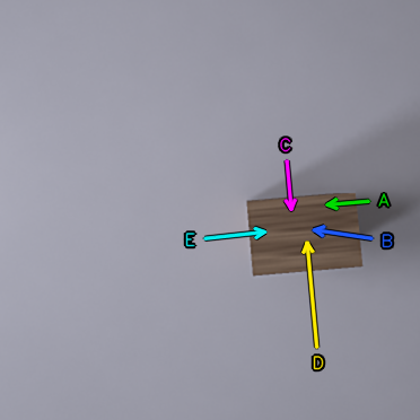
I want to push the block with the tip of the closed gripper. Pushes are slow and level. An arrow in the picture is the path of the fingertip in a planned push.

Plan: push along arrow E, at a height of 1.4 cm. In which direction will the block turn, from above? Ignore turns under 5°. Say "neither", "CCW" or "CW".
neither
